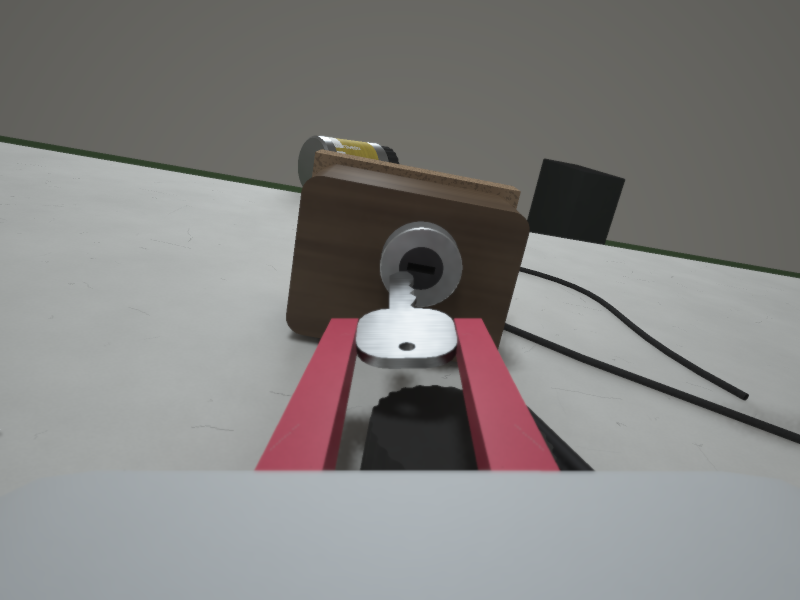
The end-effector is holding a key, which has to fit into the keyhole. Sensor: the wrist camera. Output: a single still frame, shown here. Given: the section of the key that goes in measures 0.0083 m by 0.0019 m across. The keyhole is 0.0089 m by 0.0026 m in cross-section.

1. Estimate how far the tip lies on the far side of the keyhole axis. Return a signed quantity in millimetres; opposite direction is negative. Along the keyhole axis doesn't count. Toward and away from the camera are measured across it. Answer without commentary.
-0.5
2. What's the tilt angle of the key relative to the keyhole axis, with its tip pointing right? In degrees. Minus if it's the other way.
-1
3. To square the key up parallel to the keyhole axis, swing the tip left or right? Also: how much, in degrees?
Right, 1°
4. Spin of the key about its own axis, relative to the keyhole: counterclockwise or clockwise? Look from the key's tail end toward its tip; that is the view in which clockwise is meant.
Counterclockwise
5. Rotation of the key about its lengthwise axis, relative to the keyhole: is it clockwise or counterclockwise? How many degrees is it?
Counterclockwise, 11°
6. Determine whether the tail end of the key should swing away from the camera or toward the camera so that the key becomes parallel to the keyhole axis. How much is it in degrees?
Toward, 7°
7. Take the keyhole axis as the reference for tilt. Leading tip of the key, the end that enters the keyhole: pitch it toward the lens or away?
Away
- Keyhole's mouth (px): [421, 268]
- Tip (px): [402, 274]
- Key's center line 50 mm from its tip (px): [407, 363]
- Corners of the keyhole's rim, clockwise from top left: [408, 262], [435, 267], [433, 274], [406, 269]
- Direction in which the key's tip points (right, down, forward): [-0.02, -0.44, 0.90]
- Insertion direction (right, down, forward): [0.01, -0.33, 0.94]
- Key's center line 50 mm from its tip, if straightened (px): [401, 339]
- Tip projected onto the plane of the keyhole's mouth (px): [403, 267]
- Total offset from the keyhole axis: 5.8 mm
